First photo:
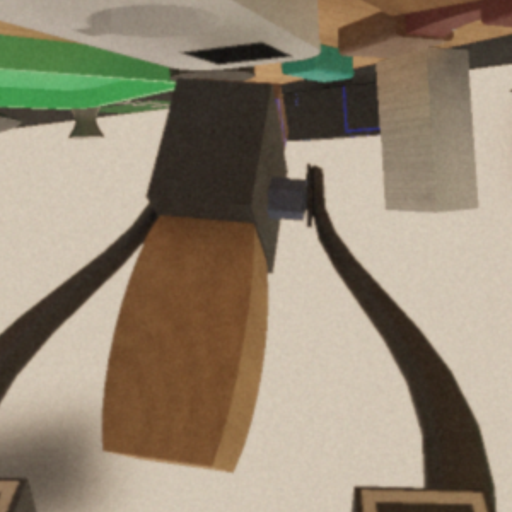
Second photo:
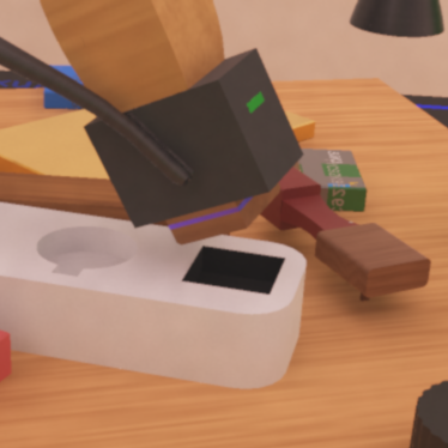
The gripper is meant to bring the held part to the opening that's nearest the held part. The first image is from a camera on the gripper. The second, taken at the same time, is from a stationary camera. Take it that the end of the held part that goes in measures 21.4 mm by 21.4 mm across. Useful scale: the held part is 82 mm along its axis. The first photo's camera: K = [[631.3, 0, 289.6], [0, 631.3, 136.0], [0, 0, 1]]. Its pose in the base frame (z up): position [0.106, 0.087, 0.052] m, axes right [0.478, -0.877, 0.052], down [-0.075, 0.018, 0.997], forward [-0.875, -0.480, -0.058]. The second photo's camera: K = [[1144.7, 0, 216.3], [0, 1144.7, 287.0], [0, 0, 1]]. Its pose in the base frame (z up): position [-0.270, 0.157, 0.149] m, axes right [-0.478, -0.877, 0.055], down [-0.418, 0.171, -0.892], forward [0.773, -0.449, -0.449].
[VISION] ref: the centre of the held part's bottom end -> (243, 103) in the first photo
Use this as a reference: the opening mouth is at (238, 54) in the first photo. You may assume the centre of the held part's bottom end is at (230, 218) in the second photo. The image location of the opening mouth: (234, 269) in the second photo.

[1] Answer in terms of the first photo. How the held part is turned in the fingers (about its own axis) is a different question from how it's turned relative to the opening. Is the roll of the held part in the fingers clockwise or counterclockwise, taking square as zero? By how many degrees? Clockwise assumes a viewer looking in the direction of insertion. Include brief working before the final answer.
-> Across its tip, its midline runs from (204, 101) to (283, 106)
Square in the fingers, that would run from (203, 99) to (283, 108)
So it's rolled about 5° counterclockwise
=> 5 degrees counterclockwise

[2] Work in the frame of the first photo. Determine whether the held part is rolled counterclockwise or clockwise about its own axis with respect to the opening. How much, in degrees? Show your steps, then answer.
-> Across its tip, its midline runs from (204, 101) to (283, 106)
Matched to the opening, that would run from (207, 106) to (281, 100)
So it's rolled about 14° clockwise
=> 14 degrees clockwise

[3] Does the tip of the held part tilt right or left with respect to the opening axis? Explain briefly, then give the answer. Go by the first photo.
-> Tip at (243, 103)
50 mm back along its center line: (205, 298)
If it were straight, that would be at (253, 303)
The difference has a component of 44.3 px left
At about 4.34 px/mm, that's 44.3 / 4.34 = 10.2 mm
Its tail end leans asin(10.2 / 50) = 12° that way, so its tip points right
=> Right

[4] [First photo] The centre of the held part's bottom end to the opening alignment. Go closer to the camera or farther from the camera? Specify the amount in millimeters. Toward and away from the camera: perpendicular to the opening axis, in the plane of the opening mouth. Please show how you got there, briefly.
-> The first photo: tip at (243, 103), opening at (238, 54)
The second photo: tip at (230, 218), opening at (234, 269)
Let g be the gap along the axis, d the offset away from the first photo's camera, and s the offset to the right in the first photo
s ≈ 0.7 mm
In the first photo it looks 12.4 mm out along the axis: 0.98 g + 0.19 d = 12.4
In the second photo it looks -2.0 mm across the axis (right is positive): 0.83 d + 0.56 s = -2.0
Solving: g = 13.2 mm, d = -2.9 mm
=> 2.9 mm farther

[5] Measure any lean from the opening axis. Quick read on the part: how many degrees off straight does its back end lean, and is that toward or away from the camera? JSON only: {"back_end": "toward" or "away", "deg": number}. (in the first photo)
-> {"back_end": "toward", "deg": 26}

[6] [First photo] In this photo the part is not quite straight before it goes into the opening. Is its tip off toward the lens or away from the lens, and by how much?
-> Away from the lens, 26°

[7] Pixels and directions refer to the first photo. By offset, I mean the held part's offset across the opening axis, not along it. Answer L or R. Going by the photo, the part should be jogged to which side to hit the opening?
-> L

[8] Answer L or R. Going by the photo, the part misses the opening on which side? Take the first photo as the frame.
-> R
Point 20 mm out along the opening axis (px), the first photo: (242, 131)
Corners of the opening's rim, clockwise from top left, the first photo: (177, 52), (262, 41), (294, 56), (218, 65)
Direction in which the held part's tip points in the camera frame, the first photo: [0.13, -0.86, 0.49]
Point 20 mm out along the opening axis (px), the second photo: (239, 197)
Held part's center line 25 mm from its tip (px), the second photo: (188, 130)
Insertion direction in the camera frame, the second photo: [-0.06, 0.89, 0.45]
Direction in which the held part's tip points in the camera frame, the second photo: [0.42, 0.85, 0.32]
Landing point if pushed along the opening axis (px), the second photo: (227, 265)
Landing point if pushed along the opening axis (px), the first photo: (241, 52)

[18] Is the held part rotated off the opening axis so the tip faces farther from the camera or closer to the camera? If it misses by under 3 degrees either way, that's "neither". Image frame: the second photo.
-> Closer

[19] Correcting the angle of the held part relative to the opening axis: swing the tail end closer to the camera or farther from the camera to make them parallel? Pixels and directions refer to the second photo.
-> Closer
